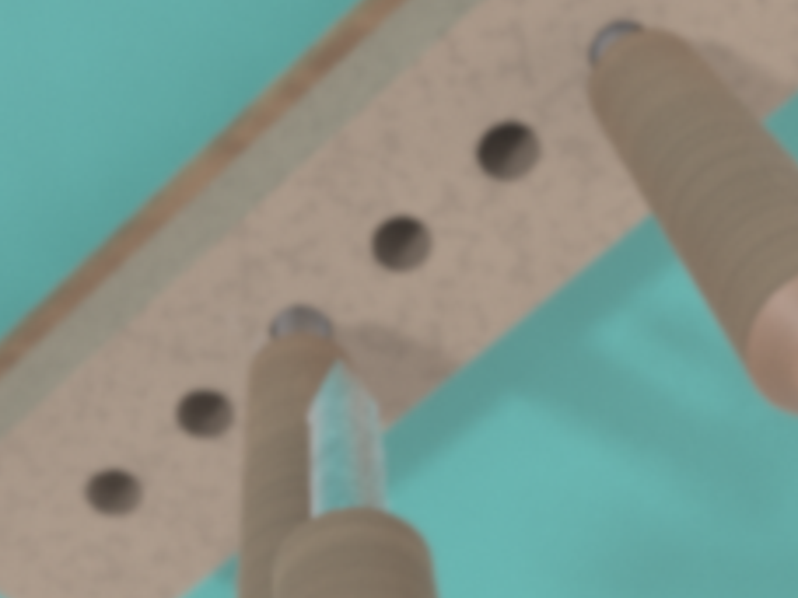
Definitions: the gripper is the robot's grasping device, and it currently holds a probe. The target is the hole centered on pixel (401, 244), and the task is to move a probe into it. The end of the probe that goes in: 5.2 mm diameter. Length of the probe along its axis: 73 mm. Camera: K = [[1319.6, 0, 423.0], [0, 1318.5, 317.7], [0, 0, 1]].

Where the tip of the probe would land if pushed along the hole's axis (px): x=331, y=232
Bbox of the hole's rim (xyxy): [370, 215, 433, 272]
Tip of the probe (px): x=339, y=363
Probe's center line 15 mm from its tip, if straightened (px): x=347, y=472
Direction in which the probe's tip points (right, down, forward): [-0.09, -0.48, 0.88]
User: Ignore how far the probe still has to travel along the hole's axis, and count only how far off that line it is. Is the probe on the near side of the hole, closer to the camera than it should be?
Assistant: Yes
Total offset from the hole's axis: 7 mm
